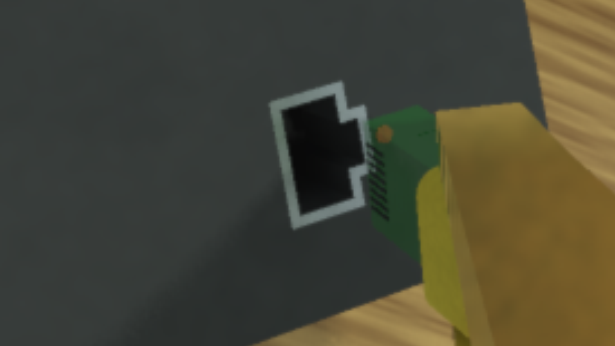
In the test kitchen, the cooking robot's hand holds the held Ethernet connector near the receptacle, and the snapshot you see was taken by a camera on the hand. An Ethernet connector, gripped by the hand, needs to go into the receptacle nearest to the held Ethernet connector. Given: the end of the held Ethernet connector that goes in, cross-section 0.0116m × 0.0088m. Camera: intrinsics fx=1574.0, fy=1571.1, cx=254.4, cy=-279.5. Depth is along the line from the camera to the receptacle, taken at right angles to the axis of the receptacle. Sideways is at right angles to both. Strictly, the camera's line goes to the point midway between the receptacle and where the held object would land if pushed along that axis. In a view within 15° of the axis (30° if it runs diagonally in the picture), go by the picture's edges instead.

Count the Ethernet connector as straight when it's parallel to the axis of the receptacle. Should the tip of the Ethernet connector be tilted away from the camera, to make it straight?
Yes

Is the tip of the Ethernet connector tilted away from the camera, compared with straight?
No

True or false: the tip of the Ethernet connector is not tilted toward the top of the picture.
False

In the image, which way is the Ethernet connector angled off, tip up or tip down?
Tip up

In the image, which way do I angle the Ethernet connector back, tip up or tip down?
Tip down

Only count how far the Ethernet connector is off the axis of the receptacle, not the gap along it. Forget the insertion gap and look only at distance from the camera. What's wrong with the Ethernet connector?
Too far from the camera.

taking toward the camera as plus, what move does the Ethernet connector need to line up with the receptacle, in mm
+2.6 mm

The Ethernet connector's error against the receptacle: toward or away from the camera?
Away

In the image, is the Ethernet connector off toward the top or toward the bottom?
Top

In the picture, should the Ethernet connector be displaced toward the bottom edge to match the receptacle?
Yes

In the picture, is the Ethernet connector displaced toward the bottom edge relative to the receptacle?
No
